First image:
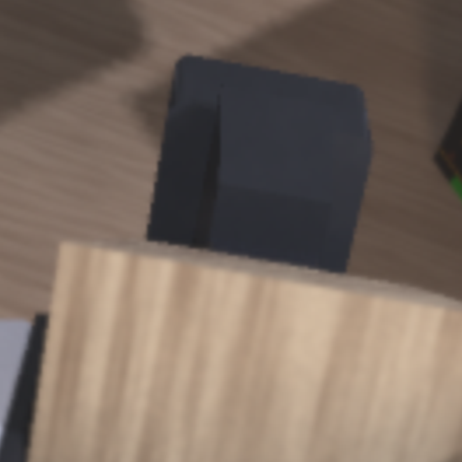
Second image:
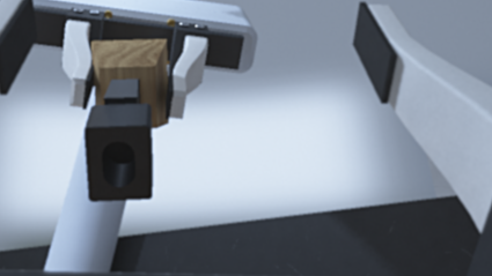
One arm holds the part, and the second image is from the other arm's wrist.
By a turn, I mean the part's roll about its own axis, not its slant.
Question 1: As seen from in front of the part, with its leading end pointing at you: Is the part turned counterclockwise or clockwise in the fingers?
counterclockwise
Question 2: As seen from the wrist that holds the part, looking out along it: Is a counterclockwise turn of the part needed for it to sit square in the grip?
yes
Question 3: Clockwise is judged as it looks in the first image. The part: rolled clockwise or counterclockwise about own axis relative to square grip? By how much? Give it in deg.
clockwise, 9 deg
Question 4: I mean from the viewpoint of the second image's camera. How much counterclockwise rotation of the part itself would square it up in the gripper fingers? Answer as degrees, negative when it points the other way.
-9
